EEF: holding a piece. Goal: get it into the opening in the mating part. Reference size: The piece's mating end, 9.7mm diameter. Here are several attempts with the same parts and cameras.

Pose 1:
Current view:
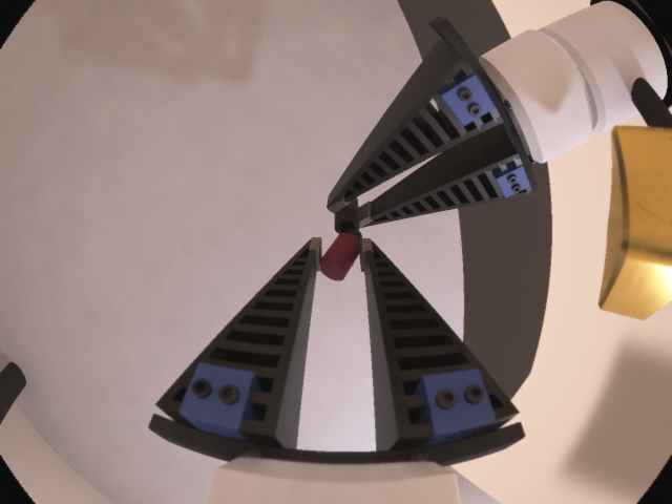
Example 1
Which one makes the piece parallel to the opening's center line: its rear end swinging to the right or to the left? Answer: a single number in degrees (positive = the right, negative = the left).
26
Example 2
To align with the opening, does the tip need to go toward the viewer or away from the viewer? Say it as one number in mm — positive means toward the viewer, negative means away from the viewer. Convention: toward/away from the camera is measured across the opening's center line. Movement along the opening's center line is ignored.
1.7
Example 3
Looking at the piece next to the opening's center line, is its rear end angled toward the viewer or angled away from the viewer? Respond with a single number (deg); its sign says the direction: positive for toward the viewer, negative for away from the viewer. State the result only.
8
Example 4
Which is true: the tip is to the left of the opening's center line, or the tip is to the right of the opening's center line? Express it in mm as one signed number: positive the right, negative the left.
5.1
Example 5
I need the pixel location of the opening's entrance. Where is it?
(347, 227)
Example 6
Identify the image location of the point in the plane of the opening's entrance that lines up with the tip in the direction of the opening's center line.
(355, 229)
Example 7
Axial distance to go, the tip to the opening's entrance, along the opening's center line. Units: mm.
4.6 mm

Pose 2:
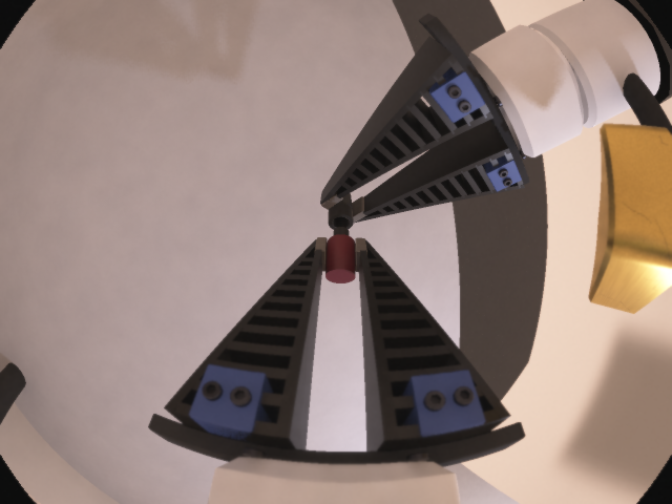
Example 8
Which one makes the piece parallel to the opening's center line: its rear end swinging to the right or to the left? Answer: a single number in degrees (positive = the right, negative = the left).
2
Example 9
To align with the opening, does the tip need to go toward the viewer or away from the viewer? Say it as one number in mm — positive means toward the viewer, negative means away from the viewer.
-0.1
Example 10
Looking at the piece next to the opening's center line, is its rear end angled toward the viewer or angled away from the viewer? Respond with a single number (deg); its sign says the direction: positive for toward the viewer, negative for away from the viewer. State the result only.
0
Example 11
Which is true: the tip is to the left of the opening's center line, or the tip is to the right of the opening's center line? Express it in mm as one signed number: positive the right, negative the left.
0.1
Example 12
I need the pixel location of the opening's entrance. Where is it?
(340, 223)
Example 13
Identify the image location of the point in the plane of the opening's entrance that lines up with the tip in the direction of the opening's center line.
(340, 223)
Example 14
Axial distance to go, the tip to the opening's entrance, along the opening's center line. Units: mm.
7.1 mm

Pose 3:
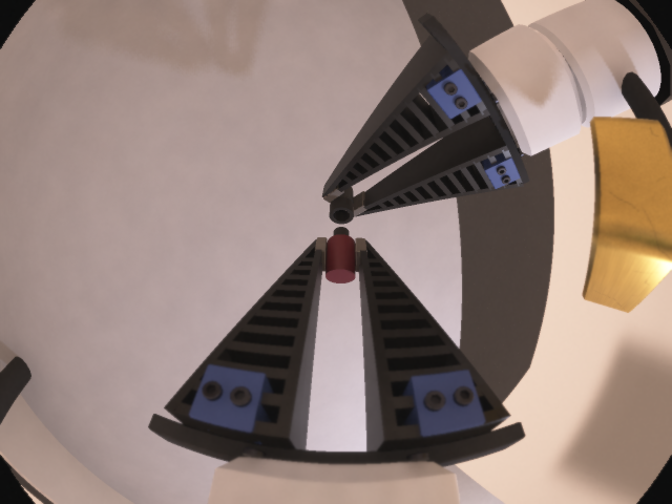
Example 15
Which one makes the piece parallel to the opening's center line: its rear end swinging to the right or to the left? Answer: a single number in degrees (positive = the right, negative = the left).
0
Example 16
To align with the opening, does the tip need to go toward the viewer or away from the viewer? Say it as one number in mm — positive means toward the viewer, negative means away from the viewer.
0.0
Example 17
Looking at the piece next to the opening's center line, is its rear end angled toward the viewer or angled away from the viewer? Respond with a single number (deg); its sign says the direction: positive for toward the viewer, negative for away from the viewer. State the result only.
0
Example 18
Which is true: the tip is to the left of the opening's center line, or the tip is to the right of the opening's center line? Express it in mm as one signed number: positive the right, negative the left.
0.0
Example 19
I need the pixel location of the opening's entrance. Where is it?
(341, 216)
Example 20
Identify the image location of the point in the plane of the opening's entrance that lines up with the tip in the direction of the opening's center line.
(341, 216)
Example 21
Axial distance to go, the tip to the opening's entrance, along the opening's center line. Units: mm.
13.1 mm
